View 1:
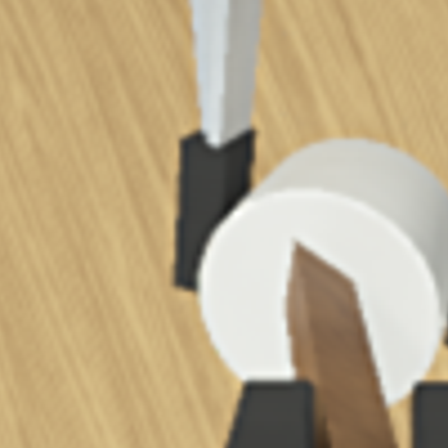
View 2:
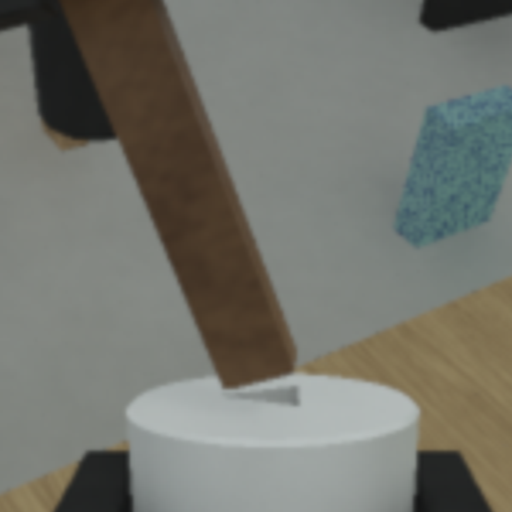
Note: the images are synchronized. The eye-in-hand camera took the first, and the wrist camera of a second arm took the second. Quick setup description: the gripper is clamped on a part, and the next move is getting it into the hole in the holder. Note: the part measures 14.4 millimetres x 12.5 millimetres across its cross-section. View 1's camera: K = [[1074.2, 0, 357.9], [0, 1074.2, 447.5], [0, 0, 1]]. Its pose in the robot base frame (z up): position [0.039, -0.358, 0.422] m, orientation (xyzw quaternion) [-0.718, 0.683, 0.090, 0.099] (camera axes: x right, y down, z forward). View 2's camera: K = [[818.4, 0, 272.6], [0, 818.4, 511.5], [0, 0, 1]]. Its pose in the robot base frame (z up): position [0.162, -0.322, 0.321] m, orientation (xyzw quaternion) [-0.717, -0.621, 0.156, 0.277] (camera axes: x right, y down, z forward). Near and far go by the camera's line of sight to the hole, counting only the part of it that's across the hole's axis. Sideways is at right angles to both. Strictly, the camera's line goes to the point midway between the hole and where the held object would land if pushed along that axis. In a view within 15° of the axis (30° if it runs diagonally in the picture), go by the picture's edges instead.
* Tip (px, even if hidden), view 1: (310, 274)
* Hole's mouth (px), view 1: (314, 333)
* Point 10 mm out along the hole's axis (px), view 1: (300, 356)
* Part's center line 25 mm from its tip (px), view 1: (323, 341)
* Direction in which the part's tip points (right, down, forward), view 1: [-0.12, -0.58, 0.80]
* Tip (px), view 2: (273, 374)
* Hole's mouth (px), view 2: (271, 395)
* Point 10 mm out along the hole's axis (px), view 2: (271, 338)
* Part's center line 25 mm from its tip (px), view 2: (210, 216)
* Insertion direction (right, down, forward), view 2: [0.00, 0.93, 0.36]
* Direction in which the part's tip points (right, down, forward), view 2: [0.37, 0.87, 0.33]
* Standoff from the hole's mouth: 7 mm
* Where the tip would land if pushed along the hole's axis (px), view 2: (273, 418)
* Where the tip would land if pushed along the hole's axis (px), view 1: (320, 259)

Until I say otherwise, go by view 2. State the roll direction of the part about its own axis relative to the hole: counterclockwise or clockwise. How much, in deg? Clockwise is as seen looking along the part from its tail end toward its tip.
4° clockwise

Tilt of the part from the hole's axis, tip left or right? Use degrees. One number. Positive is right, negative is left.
22

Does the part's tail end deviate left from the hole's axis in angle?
Yes

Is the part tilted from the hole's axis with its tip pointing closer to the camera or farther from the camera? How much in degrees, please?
0°

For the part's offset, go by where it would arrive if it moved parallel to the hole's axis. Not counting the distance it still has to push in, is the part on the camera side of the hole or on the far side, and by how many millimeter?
On the camera side, 16 mm.
